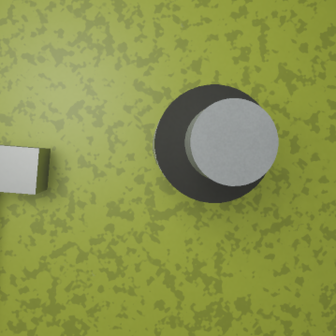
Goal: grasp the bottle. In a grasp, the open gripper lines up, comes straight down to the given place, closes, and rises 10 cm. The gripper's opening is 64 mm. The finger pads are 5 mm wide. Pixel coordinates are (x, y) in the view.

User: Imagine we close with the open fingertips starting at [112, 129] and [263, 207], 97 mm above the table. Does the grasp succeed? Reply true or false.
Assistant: false
